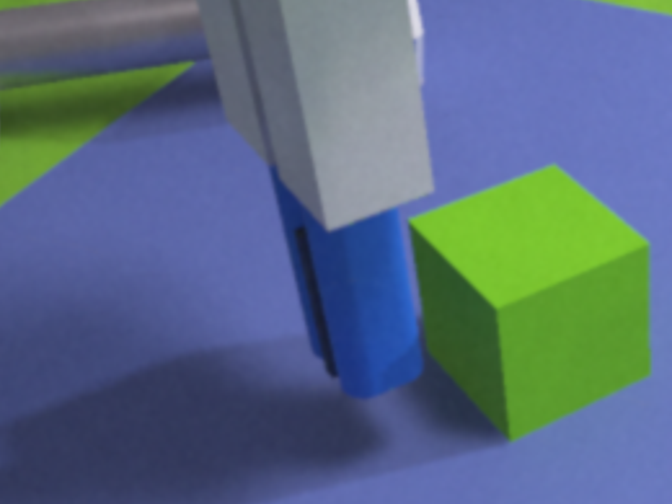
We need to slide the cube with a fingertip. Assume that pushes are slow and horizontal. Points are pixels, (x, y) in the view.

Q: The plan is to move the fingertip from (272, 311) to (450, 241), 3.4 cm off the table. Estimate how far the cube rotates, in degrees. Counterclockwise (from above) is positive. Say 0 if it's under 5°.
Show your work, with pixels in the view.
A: In the view, it goes mostly right.
The center of mass is at (533, 300). Projected to the push's height, it's at (530, 261).
The push's line passes above the center of mass.
Pushing right, above the center of mass, turns it clockwise.
Answer: -21
